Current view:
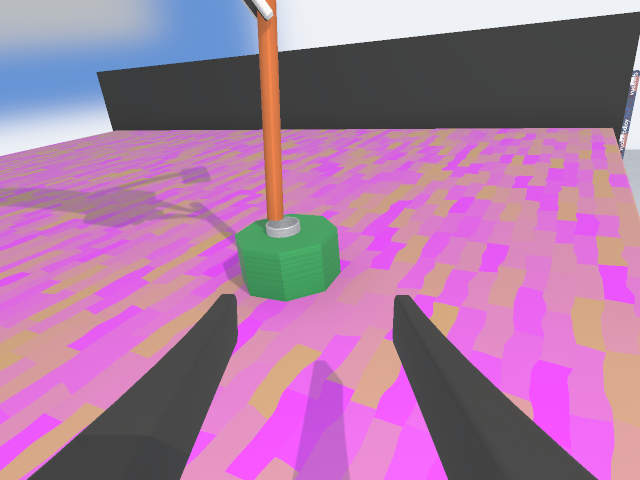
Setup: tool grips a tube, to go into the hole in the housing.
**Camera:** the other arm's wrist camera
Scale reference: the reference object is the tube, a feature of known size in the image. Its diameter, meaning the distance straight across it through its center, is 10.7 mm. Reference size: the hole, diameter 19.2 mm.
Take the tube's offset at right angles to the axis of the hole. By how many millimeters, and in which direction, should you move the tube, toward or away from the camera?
3.8 mm toward the camera

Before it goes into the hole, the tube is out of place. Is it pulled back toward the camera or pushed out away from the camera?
Pushed out

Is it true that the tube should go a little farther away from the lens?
No

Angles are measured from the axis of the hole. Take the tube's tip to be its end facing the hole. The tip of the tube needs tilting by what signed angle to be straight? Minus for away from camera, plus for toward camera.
-2°

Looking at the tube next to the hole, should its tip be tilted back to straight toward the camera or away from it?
Its tip should be tilted back away from the camera.

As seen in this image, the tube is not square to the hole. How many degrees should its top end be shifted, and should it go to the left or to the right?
5 degrees, to the left

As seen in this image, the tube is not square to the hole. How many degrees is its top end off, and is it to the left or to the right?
5 degrees, to the right

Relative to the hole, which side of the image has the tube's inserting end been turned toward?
Left

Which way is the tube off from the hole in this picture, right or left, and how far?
Left, 4.2 mm
